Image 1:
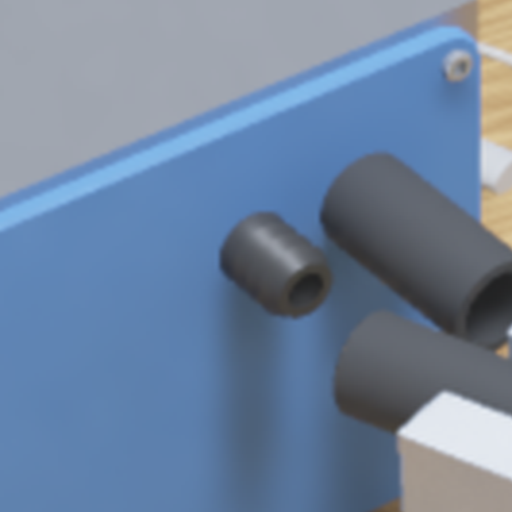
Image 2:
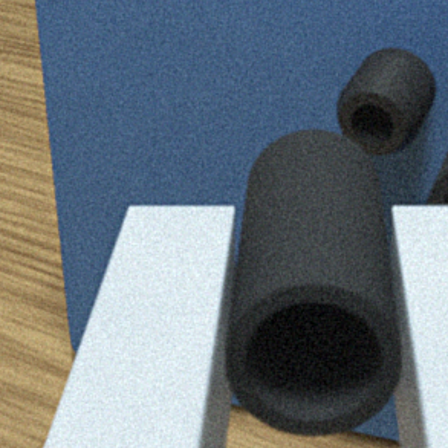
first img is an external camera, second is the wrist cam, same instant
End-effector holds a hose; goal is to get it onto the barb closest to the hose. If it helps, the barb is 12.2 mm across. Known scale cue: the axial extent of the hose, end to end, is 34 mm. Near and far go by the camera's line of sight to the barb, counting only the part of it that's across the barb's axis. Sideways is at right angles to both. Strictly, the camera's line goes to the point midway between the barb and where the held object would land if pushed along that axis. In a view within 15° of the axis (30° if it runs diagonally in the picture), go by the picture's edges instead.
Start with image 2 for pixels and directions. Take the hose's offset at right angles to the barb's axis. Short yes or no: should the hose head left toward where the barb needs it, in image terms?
No

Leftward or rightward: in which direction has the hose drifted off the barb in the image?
Leftward

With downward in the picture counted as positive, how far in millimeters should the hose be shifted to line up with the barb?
-0.7 mm

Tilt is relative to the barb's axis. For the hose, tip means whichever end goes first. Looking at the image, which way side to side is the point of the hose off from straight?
Left

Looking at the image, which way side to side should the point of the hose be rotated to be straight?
Right

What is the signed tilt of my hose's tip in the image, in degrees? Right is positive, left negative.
-18.0°
